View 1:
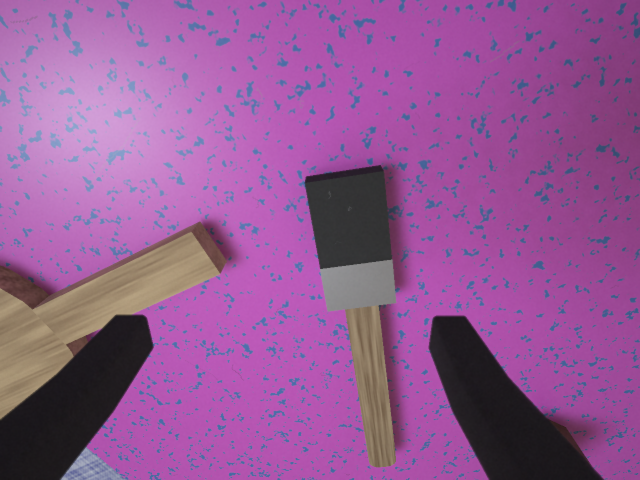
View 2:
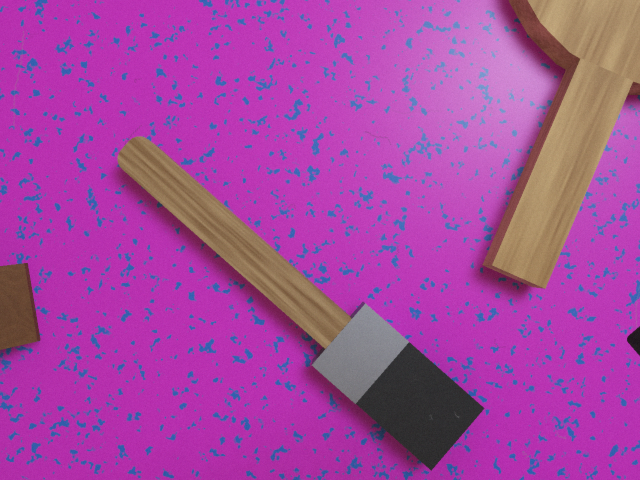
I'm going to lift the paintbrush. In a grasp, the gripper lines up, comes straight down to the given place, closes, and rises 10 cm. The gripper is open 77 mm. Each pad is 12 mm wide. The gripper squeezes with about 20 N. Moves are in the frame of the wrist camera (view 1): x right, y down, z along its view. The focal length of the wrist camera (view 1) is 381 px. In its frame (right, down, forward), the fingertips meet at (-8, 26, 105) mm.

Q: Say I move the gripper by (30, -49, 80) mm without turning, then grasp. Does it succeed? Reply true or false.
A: true

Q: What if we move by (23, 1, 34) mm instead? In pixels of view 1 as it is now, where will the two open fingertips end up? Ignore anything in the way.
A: (255, 312) and (467, 313)

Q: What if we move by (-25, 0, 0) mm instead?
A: (61, 332) and (340, 333)

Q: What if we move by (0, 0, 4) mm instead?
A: (156, 327) and (426, 328)

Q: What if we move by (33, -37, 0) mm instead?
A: (270, 199) and (551, 198)

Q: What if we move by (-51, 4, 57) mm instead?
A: (90, 308) and (271, 308)

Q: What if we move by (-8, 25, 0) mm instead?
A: (121, 423) and (401, 425)

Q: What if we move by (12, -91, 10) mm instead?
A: (205, 23) and (462, 20)
